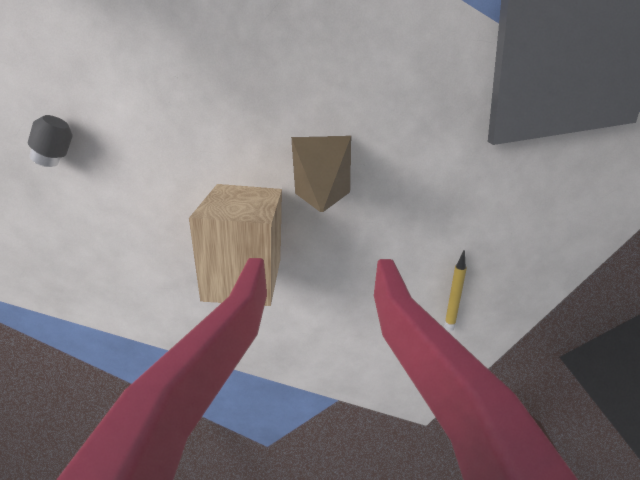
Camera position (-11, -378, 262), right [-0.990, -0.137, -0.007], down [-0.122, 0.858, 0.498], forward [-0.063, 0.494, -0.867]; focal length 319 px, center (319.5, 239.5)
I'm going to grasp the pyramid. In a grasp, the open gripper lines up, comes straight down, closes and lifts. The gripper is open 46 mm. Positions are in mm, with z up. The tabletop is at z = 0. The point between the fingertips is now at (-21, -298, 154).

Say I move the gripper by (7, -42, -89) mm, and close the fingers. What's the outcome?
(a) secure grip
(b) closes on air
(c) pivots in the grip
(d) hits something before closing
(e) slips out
b

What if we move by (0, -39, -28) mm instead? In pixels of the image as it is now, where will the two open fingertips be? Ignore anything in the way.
(280, 168) and (386, 169)

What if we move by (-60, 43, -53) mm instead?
(367, 292) and (439, 292)

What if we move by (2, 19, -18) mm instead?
(264, 285) and (357, 286)
